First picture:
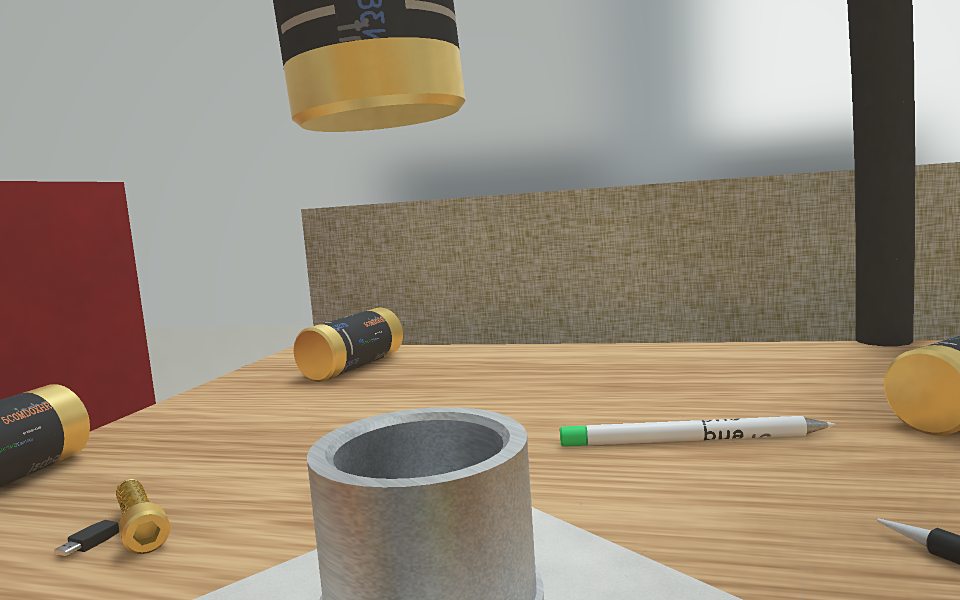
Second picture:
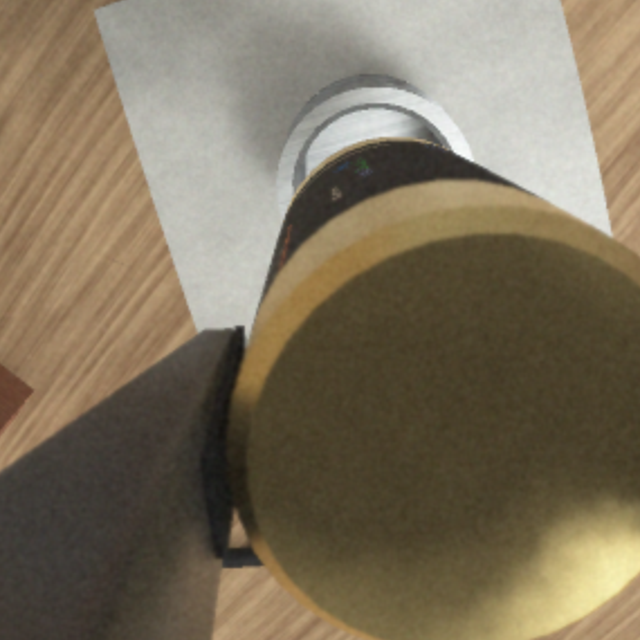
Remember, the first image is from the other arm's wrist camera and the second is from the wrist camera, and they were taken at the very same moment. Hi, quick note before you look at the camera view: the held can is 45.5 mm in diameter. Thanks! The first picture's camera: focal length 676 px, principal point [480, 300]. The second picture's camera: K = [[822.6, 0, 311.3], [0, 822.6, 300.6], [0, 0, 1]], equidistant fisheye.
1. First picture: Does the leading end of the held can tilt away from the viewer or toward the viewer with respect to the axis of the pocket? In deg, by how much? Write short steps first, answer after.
Leading end at [381, 118]
20 mm back along its center line: [370, 40]
If it were straight, that would be at [374, 39]
The difference has a component of 0.3 px away from the viewer
At about 0.94 px/mm, that's 0.3 / 0.94 = 0.3 mm
Its back end leans asin(0.3 / 20) = 1° that way, so its leading end points toward the viewer
So: Toward, 1°
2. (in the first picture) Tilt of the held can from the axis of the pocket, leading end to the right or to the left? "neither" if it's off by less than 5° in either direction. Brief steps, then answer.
Leading end at [381, 118]
20 mm back along its center line: [370, 40]
If it were straight, that would be at [374, 39]
The difference has a component of 4.1 px to the left
At about 3.89 px/mm, that's 4.1 / 3.89 = 1.1 mm
Its back end leans asin(1.1 / 20) = 3° that way, so its leading end points to the right
So: neither
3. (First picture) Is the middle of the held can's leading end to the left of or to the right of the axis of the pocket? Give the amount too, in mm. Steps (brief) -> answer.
Leading end at [381, 118], pocket at [418, 441]
Gap along the axis ≈ 89.3 mm
Pushed straight in, it lands at [409, 442]
Its miss has a component of 8.8 px to the left
Scale that way ≈ 3.55 px/mm
Offset = 8.8 / 3.55 = 2.5 mm
So: Left, 2.5 mm
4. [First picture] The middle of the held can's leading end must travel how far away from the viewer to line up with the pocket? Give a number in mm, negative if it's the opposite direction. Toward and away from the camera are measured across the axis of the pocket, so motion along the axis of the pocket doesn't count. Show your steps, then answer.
Leading end at [381, 118], pocket at [418, 441]
Gap along the axis ≈ 89.3 mm
Pushed straight in, it lands at [409, 442]
Its miss has a component of 0.8 px toward the viewer
Scale that way ≈ 1.21 px/mm
Offset = 0.8 / 1.21 = 0.7 mm
So: 0.7
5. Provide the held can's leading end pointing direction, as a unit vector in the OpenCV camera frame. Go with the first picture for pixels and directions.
[0.12, 0.98, 0.14]
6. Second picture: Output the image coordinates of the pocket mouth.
[377, 187]
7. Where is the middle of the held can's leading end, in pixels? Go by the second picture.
[393, 248]
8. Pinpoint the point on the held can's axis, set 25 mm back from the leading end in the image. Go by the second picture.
[405, 277]
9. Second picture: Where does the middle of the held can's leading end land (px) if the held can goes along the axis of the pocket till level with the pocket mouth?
[377, 179]
